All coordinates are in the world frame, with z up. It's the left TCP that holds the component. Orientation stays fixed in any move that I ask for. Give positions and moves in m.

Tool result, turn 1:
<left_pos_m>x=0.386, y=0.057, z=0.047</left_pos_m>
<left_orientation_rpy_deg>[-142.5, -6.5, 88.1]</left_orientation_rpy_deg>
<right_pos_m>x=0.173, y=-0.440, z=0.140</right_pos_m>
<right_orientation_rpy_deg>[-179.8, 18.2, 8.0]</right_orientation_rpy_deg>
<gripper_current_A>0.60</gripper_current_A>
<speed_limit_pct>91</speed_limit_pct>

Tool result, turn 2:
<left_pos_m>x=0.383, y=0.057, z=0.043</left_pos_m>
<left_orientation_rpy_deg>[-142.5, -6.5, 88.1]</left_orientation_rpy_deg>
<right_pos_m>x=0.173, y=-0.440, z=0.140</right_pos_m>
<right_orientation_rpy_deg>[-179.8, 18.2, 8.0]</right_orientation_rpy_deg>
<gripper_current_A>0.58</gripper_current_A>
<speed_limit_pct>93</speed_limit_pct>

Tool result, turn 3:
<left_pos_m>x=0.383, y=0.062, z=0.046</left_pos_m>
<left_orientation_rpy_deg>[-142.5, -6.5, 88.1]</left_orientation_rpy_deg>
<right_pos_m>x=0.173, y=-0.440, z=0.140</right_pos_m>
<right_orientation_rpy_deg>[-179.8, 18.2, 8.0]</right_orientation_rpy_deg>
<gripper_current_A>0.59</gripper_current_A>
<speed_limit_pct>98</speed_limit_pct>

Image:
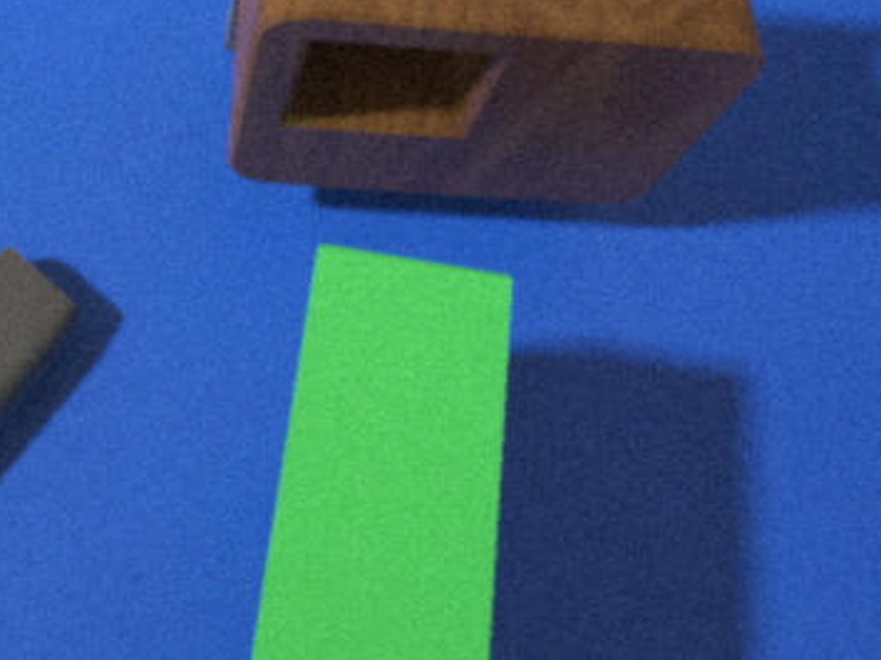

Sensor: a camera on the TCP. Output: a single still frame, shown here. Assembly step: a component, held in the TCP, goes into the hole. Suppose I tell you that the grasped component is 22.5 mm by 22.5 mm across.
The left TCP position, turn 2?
x=0.383, y=0.057, z=0.043
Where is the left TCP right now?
x=0.383, y=0.062, z=0.046
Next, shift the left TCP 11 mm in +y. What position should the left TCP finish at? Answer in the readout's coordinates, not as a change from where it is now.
x=0.383, y=0.073, z=0.046
